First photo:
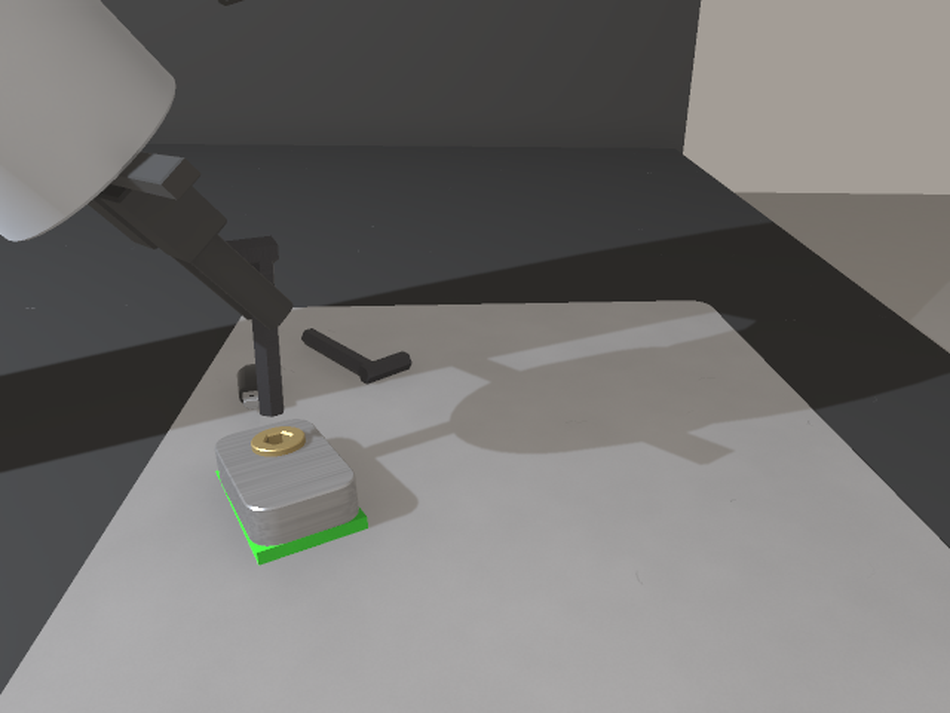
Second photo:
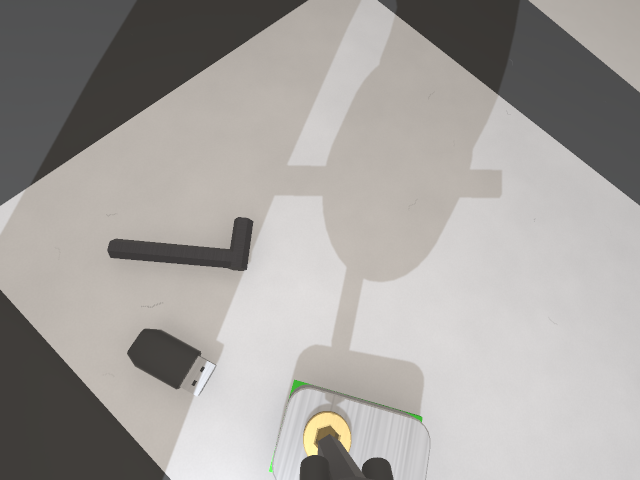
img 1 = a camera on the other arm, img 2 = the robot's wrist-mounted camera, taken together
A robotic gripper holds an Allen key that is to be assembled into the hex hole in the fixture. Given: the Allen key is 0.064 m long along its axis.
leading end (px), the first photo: [272, 412]
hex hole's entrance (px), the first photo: [278, 437]
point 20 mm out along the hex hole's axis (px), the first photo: [270, 388]
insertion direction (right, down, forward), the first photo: [0.03, 0.93, 0.36]
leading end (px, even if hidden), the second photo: [328, 448]
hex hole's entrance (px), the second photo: [327, 439]
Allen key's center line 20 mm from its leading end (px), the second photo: [335, 462]
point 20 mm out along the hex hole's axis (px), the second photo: [332, 453]
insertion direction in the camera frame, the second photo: [-0.06, 0.32, 0.94]
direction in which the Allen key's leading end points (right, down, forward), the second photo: [-0.08, 0.37, 0.92]
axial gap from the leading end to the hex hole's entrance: 10.6 mm
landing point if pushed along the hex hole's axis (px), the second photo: [326, 441]
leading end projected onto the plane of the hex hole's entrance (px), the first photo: [275, 438]

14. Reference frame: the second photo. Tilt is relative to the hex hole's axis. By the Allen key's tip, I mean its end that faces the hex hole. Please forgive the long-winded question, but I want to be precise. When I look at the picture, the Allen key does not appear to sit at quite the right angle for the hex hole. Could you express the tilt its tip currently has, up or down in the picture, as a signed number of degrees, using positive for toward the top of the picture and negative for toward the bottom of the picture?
-3°

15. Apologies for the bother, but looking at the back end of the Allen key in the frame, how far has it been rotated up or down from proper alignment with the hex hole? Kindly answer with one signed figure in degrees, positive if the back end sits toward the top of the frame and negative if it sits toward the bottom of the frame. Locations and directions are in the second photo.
+3°

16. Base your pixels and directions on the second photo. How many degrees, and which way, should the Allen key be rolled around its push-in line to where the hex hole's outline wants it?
13° clockwise.

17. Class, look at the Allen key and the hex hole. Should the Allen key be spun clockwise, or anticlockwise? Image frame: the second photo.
clockwise

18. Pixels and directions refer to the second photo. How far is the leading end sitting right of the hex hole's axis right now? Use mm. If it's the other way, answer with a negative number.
-0.3

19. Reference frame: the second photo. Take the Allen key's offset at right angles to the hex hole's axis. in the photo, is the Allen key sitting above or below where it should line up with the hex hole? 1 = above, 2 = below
2

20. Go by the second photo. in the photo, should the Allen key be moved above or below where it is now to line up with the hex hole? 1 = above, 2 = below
1
